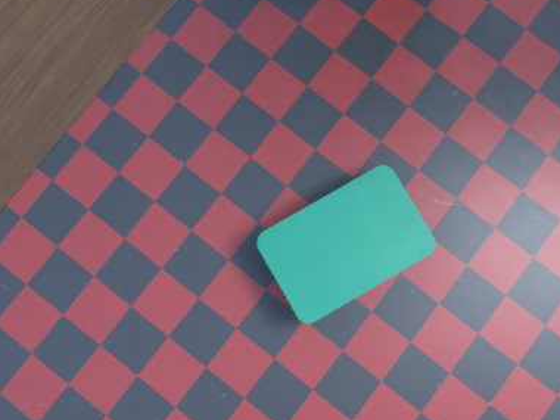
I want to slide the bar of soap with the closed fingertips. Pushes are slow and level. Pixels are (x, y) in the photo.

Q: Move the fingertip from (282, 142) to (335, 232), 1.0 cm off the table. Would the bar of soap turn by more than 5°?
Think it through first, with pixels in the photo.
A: In the photo, it goes mostly down.
The center of mass is at (343, 244).
The push's line passes through the center of mass.
Pushing down, through the center of mass, slides it with almost no turn.
Answer: No.
